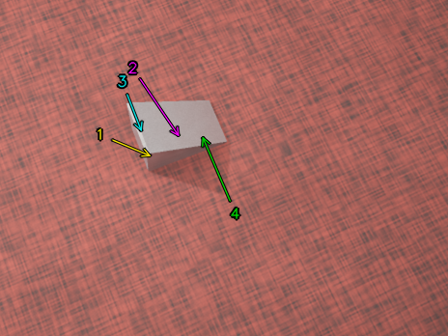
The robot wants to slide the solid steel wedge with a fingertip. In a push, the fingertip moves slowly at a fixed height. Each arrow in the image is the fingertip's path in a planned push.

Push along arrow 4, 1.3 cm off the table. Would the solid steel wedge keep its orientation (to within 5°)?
No.
